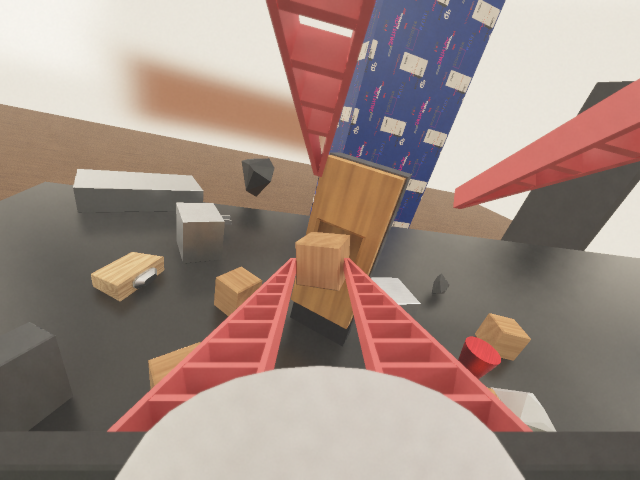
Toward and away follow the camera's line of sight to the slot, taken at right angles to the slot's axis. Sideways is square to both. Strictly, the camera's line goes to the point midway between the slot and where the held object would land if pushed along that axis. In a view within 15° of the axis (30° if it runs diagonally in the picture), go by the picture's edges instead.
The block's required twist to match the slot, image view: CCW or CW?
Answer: CW
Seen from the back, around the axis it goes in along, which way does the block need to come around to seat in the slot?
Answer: Clockwise
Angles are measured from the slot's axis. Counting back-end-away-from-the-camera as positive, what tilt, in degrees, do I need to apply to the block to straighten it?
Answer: 9.4 degrees
